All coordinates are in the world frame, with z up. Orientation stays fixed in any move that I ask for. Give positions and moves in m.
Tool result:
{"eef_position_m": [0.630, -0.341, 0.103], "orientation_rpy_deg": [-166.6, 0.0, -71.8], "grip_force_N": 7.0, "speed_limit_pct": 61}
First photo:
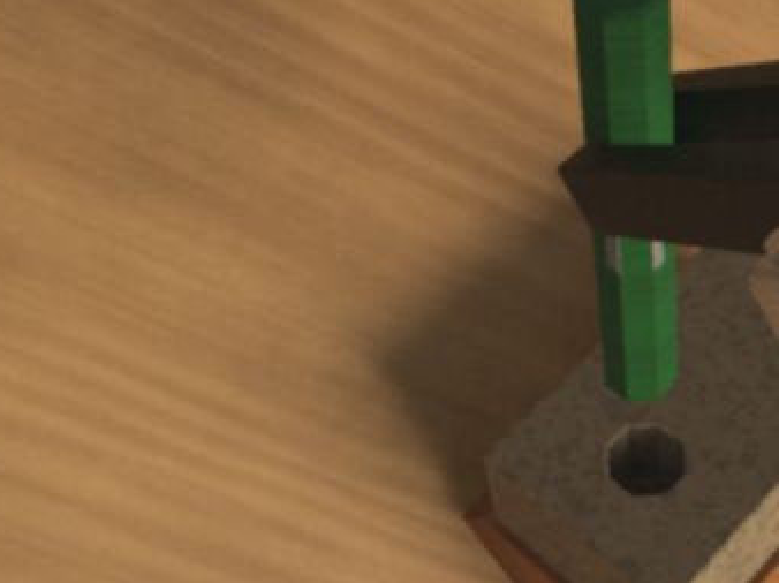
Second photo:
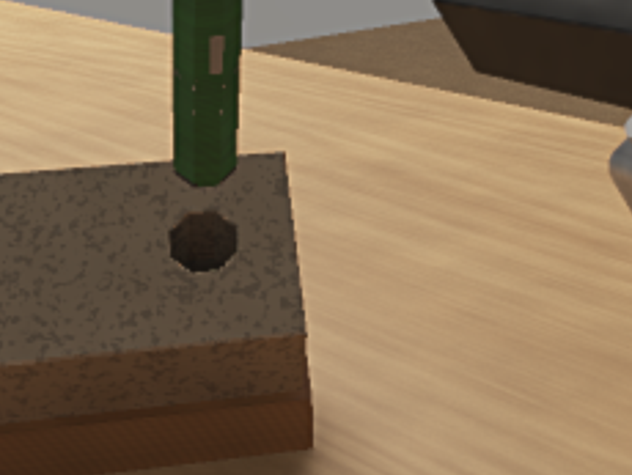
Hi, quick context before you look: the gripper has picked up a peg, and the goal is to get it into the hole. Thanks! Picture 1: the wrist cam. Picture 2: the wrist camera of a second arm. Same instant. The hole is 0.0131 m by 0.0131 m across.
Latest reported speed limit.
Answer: 61%
